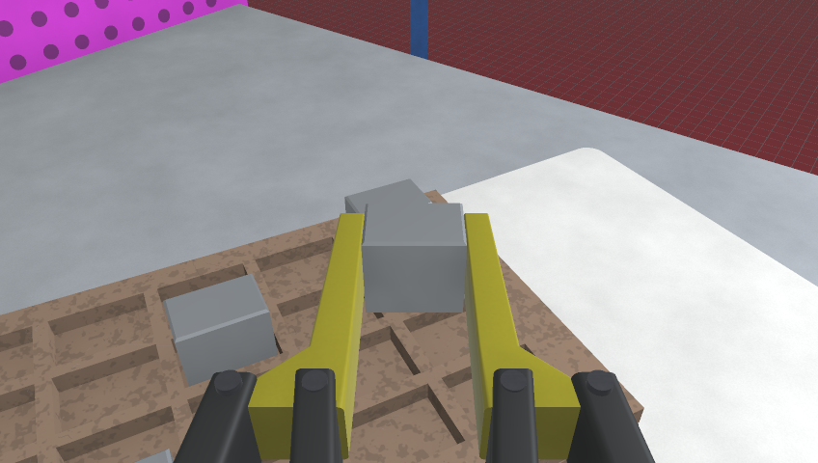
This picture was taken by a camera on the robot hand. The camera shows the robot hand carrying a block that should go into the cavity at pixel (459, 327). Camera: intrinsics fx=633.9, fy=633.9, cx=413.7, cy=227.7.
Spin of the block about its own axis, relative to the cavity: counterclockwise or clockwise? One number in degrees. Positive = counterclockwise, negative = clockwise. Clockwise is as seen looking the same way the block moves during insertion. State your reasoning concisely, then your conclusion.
Across its bottom, its midline runs from (370, 291) to (458, 291)
Matched to the cavity, that would run from (374, 305) to (452, 278)
So it's rolled about 27° clockwise
Final answer: -27
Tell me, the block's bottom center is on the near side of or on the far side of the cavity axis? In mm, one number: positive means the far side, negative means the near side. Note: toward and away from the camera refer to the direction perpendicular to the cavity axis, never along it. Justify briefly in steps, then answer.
Bottom at (414, 291), cavity at (459, 327)
Gap along the axis ≈ 20.2 mm
Pushed straight in, it lands at (414, 344)
Its miss has a component of 18.7 px to the near side
Scale that way ≈ 2.62 px/mm
Offset = 18.7 / 2.62 = 7.1 mm
Final answer: -7.1
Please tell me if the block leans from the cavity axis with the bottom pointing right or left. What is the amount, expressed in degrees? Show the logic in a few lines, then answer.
Bottom at (414, 291)
20 mm back along its center line: (414, 230)
If it were straight, that would be at (414, 230)
The difference has a component of 0.2 px left
At about 4.15 px/mm, that's 0.2 / 4.15 = 0.0 mm
Its rear end leans asin(0.0 / 20) = 0° that way
Final answer: 0°
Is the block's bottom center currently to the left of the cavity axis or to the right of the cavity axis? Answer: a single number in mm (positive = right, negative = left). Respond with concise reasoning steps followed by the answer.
Bottom at (414, 291), cavity at (459, 327)
Gap along the axis ≈ 20.2 mm
Pushed straight in, it lands at (414, 344)
Its miss has a component of 44.2 px left
Scale that way ≈ 3.54 px/mm
Offset = 44.2 / 3.54 = 12.5 mm
Final answer: -12.5
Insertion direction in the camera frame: [0.00, 0.79, 0.61]
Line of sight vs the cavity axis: 44°
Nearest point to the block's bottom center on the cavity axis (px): (462, 274)
